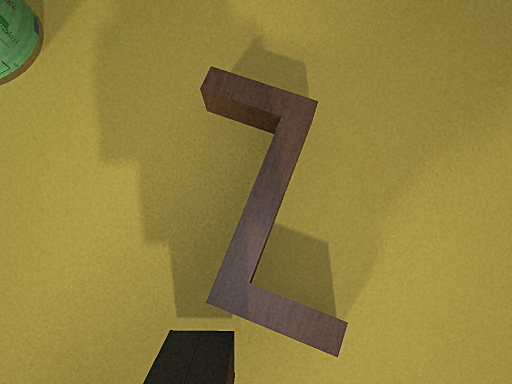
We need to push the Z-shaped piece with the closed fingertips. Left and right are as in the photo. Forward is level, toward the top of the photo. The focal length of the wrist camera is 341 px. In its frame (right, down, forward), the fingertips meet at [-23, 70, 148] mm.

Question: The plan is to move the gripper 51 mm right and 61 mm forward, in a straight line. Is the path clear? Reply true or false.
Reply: false
